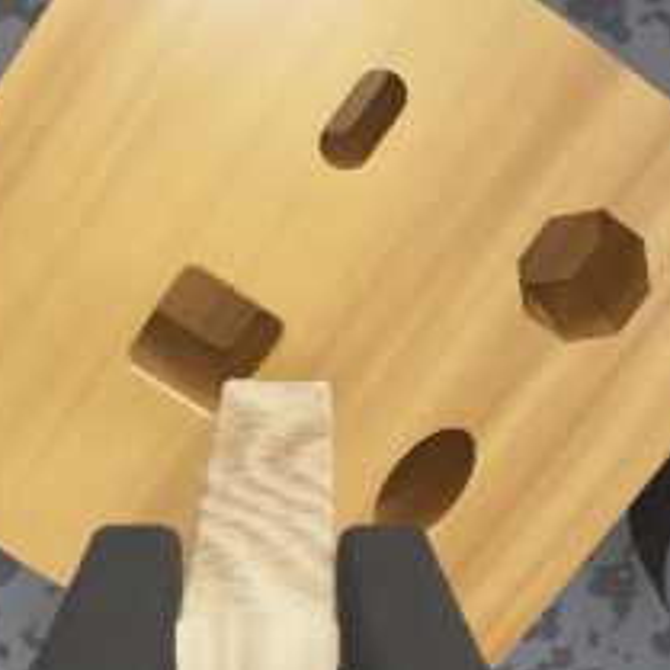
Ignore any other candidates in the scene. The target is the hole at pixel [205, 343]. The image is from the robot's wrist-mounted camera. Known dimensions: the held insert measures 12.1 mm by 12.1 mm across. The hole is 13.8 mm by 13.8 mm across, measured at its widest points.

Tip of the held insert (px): (276, 432)
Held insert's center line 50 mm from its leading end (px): (261, 631)
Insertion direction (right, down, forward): [0.00, -0.36, 0.93]
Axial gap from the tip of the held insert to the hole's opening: 6.2 mm
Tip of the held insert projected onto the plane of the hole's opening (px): (275, 414)
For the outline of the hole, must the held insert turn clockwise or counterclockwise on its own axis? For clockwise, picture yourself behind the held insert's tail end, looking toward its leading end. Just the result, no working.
Clockwise
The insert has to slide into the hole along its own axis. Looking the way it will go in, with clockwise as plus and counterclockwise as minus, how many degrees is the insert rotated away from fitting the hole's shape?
-34.3°
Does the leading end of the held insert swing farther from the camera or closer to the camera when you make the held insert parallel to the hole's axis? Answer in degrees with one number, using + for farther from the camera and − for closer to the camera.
-0.9
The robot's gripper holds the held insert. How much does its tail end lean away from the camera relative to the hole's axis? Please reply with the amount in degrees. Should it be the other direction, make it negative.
-0.9
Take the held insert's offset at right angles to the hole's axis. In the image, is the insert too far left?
No
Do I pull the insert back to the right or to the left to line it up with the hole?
left
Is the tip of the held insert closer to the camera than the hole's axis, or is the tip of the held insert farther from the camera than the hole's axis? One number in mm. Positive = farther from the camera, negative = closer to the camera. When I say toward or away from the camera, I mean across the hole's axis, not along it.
8.2
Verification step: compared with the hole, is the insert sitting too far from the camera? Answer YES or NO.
YES
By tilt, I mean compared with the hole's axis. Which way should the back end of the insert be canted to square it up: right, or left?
It should be canted right.
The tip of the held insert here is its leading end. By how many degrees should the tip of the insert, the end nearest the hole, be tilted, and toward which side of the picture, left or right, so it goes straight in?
2.0° to the left
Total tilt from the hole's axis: 2.2°
